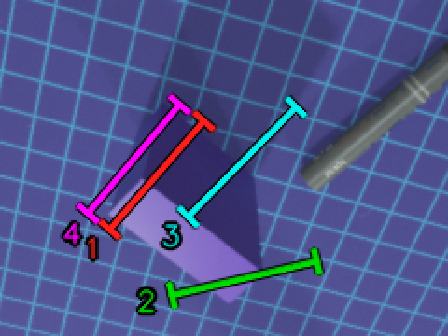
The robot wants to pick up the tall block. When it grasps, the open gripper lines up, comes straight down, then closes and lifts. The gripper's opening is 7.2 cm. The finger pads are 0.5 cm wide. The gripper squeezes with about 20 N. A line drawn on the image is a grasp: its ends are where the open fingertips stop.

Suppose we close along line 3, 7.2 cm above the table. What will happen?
A finger hits the tall block on the way in.
